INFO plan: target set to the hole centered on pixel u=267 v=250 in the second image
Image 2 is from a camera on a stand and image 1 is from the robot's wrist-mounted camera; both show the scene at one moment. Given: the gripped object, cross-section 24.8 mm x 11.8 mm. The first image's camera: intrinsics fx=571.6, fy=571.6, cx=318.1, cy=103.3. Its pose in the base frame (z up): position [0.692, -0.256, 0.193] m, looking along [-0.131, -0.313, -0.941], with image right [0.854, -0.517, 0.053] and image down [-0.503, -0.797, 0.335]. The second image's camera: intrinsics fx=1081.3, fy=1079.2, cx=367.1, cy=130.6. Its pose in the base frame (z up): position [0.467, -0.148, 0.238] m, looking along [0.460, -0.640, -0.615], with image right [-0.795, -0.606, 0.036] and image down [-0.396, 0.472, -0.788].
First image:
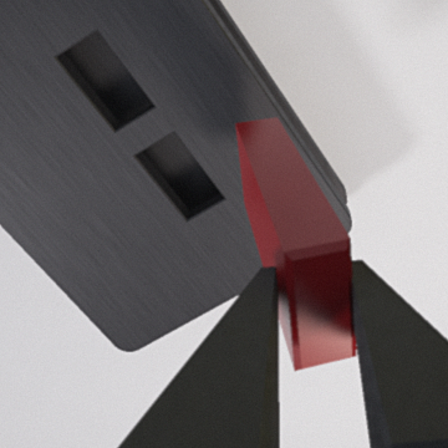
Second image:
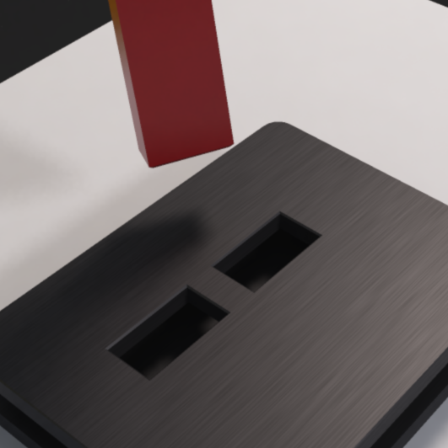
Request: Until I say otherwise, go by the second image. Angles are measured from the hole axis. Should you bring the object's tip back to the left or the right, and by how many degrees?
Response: The left, 5°
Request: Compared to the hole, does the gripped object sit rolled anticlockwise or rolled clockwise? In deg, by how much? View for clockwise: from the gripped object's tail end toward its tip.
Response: clockwise, 28°
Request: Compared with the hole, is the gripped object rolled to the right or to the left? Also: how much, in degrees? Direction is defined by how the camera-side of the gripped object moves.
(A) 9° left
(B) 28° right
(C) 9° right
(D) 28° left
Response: D
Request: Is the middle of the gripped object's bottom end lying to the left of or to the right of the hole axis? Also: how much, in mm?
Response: left, 21 mm
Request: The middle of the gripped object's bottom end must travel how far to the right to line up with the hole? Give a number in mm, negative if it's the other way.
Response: 21
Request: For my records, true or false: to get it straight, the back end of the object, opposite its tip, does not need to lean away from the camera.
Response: True
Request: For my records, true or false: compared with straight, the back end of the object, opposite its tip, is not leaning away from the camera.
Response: False
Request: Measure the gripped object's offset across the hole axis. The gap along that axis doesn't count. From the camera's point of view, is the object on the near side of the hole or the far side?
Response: The far side.
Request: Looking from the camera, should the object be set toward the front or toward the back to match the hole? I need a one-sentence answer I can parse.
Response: It should be set toward the front.
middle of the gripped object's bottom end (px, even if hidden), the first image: (260,159)
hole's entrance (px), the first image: (180,177)
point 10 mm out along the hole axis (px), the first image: (174,192)
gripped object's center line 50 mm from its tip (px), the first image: (298,250)
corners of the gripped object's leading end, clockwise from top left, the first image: (239,125), (272,120), (279,191), (247,197)
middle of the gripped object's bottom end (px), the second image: (187,150)
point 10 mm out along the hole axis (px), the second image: (266,224)
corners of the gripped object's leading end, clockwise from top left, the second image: (144,154), (219,133), (229,147), (152,168)
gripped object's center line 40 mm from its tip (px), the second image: (163,20)
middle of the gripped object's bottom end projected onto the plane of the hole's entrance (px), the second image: (191,201)
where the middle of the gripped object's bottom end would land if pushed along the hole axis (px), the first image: (262,133)
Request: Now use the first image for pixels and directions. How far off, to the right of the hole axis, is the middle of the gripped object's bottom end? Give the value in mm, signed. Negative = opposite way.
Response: 22
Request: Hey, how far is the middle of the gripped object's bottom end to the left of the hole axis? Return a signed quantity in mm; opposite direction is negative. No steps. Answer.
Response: -22
